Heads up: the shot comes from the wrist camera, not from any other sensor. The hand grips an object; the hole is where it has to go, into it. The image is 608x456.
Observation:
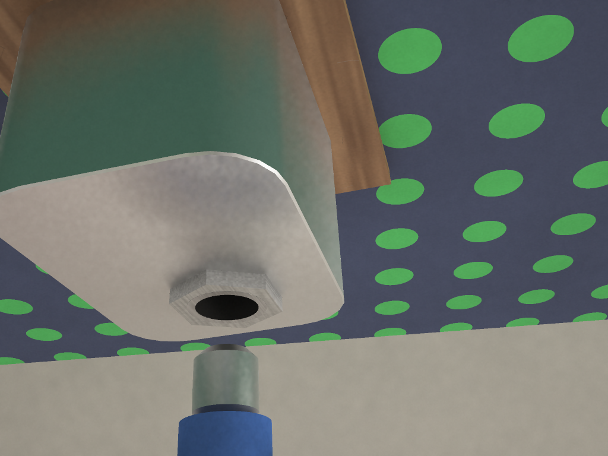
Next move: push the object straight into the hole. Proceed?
Yes. It's lined up and straight, so guide it straight in.

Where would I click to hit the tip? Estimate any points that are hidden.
(226, 351)

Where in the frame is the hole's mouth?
(227, 307)

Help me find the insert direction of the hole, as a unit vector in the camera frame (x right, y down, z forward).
[-0.05, -0.87, 0.50]

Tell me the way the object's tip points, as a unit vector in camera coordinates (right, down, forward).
[-0.05, -0.87, 0.50]

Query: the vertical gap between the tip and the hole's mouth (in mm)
9.3 mm

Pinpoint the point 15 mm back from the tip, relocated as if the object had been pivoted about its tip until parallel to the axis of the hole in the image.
(225, 428)

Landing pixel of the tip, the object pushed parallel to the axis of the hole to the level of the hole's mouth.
(226, 307)
